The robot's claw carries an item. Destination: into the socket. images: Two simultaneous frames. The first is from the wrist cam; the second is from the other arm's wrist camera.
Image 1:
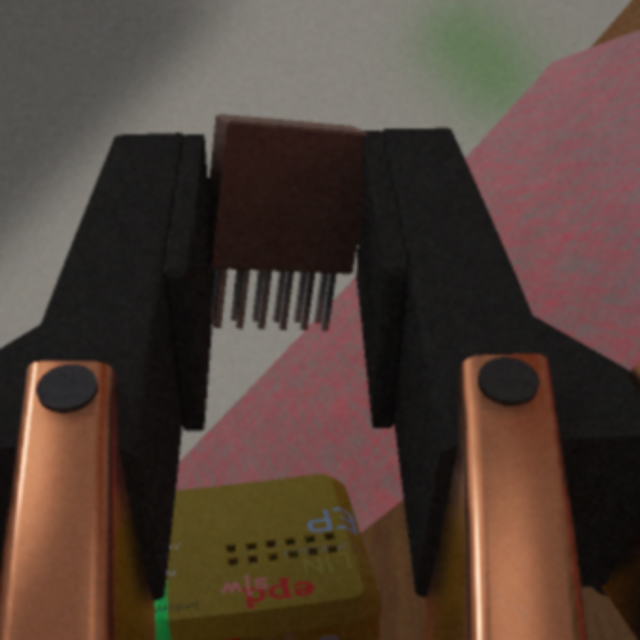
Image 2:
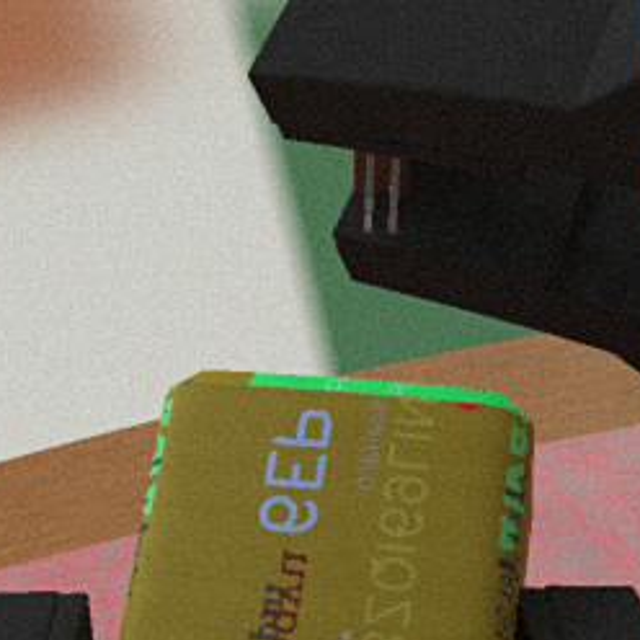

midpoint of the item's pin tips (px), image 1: (268, 324)
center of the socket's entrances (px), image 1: (282, 548)
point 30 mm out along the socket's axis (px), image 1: (268, 342)
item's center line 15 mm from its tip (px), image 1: (285, 197)
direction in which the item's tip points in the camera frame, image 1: [-0.11, 0.96, 0.27]
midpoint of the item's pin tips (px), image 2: (382, 187)
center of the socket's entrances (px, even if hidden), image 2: (395, 456)
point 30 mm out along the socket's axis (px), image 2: (432, 183)
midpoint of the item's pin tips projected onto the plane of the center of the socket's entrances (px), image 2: (341, 454)
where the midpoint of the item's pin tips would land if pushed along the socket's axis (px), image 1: (282, 523)
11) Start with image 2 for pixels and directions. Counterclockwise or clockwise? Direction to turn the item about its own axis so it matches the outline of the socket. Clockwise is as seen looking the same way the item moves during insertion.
clockwise
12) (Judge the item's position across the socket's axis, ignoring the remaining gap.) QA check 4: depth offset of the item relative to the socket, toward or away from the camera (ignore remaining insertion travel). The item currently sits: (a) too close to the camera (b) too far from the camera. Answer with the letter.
b
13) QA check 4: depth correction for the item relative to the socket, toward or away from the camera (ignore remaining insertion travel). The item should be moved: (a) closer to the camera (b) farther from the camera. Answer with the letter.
a
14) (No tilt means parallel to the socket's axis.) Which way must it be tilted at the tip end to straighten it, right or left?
left
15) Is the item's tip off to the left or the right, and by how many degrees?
The right, 5°
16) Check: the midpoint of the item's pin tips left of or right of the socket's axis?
left
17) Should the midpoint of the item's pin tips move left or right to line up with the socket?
right
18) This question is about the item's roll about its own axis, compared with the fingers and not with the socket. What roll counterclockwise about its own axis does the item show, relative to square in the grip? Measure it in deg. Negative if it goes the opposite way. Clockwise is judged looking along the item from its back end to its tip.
16
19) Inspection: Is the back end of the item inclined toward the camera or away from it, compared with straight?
The back end is inclined 12° away from the camera.
